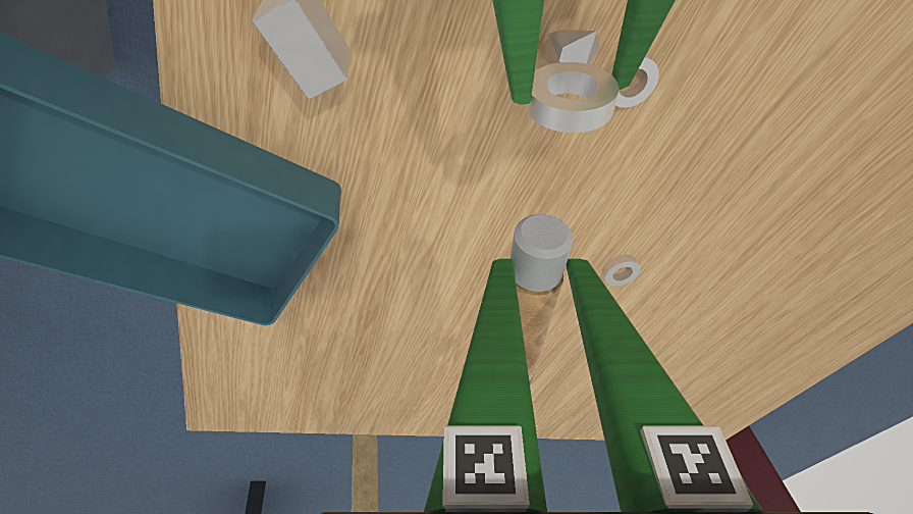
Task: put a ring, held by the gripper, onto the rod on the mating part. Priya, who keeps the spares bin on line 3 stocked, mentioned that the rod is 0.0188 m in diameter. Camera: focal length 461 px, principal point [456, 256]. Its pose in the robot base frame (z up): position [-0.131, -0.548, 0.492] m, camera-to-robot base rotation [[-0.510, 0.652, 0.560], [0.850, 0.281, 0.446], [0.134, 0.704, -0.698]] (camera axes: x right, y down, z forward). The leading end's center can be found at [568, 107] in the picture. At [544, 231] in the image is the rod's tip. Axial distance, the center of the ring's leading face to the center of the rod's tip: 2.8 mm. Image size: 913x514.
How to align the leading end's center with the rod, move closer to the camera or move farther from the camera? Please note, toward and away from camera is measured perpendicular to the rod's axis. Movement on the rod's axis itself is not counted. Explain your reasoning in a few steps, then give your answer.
Leading end at [568, 107], rod at [544, 231]
Gap along the axis ≈ 2.8 mm
Pushed straight on, it lands at [567, 113]
Its miss has a component of 118.8 px farther from the camera
Scale that way ≈ 1.85 px/mm
Offset = 118.8 / 1.85 = 64.2 mm
Final answer: Closer
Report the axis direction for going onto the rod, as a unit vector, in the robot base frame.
[0.84, 0.52, -0.12]
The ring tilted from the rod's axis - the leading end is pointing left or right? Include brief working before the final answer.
Leading end at [568, 107]
10 mm back along its center line: [572, 83]
If it were straight, that would be at [573, 84]
The difference has a component of 1.1 px left
At about 2.7 px/mm, that's 1.1 / 2.7 = 0.4 mm
Its rear end leans asin(0.4 / 10) = 2° that way, so its leading end points right
Final answer: Right
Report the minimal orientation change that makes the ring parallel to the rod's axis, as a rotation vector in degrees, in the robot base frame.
[-1, 1, -2]
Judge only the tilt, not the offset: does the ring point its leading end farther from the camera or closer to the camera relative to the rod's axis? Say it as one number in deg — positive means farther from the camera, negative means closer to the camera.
0
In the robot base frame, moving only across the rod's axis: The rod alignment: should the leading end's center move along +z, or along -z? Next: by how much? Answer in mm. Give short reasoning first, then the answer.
Move right ≈ 1.1 mm, along [-0.44, 0.80, 0.40]
Move farther from the camera ≈ -64.3 mm, along [-0.30, 0.28, -0.91]
z: 1.1 × 0.4 + -64.3 × -0.91 = 59.0 mm
Final answer: +z, 59.0 mm
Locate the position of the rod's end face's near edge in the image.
[540, 248]
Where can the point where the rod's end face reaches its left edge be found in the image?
[521, 226]
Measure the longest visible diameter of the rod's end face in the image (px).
47 px
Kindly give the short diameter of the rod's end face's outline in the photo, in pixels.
34 px
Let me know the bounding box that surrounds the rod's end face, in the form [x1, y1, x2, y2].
[520, 214, 567, 249]
